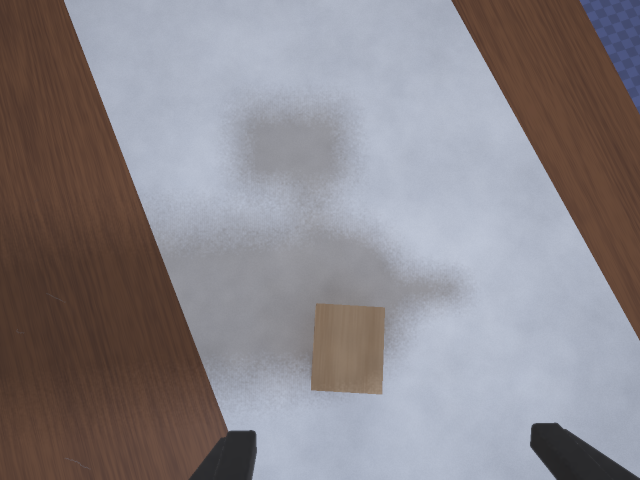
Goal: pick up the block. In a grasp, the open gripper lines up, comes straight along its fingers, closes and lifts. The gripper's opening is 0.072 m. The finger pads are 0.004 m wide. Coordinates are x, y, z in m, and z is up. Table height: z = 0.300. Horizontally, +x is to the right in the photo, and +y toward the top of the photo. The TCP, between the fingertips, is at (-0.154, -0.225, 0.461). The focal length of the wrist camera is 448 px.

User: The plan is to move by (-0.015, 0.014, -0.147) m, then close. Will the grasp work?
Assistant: Yes
